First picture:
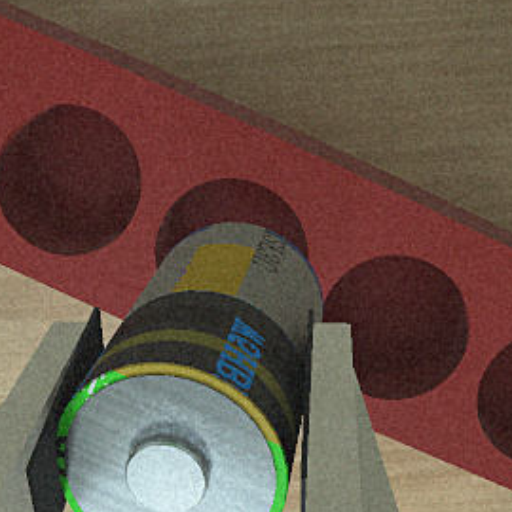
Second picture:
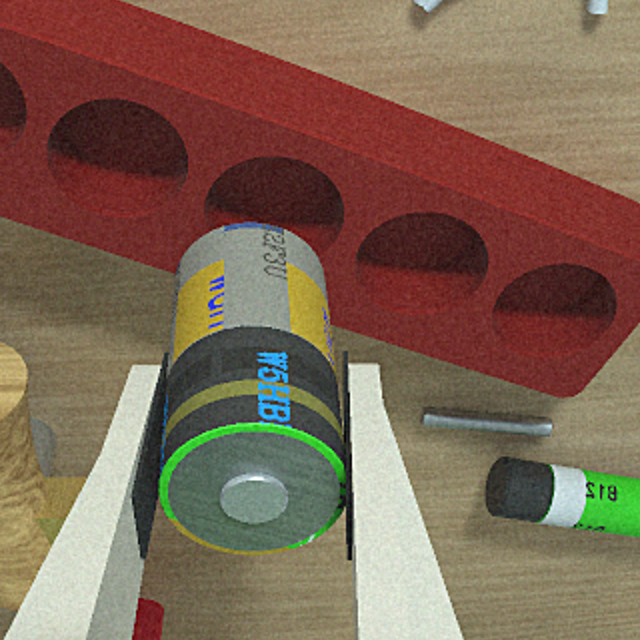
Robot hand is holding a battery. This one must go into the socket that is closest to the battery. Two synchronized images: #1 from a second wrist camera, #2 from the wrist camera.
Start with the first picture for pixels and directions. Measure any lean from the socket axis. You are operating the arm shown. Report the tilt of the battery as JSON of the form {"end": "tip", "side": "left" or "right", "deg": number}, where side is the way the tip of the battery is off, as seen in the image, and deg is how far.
{"end": "tip", "side": "right", "deg": 4}
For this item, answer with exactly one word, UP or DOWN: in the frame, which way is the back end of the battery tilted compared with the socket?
DOWN
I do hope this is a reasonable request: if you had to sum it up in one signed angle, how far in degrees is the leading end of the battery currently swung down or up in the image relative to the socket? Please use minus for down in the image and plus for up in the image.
+6°
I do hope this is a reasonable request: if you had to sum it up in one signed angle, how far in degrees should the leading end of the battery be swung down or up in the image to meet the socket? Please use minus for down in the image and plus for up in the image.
-6°
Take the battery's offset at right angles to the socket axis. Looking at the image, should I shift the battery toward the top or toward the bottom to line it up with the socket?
Shift it toward the top of the image.
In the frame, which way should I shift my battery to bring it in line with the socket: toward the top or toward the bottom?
top
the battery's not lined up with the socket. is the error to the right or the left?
to the right
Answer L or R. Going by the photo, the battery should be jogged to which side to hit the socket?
L
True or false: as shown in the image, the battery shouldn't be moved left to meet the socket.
False
